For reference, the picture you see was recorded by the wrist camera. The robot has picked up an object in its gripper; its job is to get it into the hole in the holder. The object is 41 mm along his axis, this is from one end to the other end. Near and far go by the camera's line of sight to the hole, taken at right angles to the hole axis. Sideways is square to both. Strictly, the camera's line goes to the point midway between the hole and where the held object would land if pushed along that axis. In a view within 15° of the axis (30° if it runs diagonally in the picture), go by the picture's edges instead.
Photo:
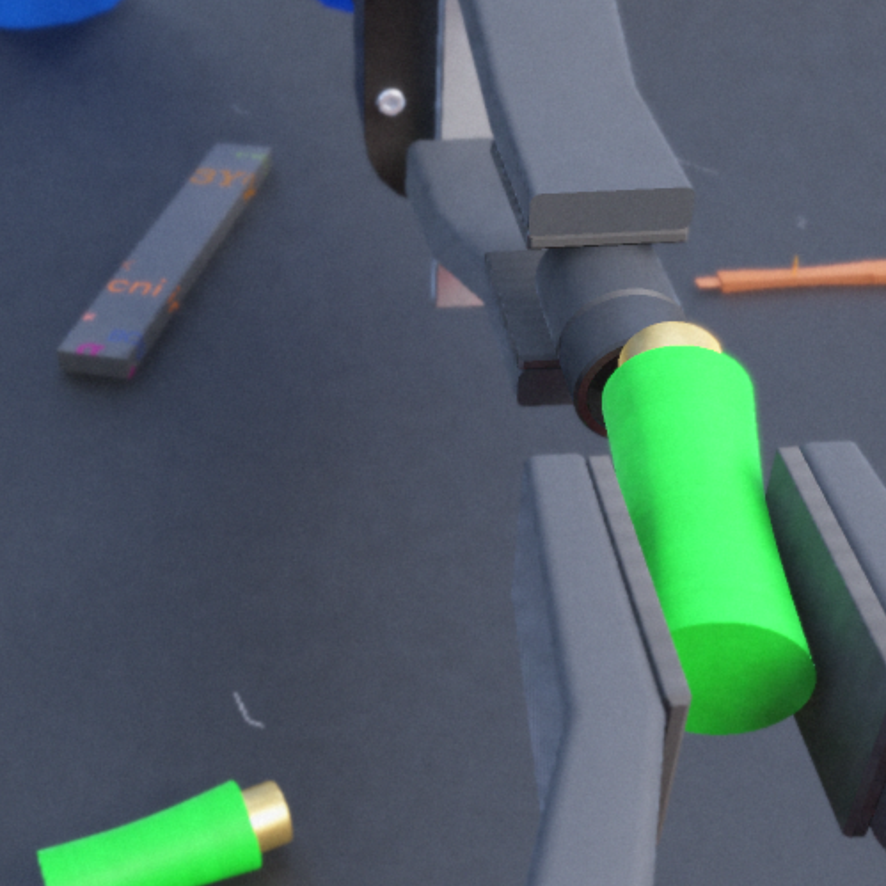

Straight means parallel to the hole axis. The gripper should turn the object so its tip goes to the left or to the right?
So the tip goes to the left.
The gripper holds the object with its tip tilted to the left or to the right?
The tip is tilted to the right.
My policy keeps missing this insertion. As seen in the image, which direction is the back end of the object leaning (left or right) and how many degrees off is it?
Left, 9 degrees
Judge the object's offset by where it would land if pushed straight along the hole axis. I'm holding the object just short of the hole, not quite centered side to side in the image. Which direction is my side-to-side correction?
Leftward.
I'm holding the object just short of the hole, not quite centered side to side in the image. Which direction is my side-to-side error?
Rightward.
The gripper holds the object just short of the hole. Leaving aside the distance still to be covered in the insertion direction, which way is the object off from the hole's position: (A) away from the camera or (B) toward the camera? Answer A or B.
B
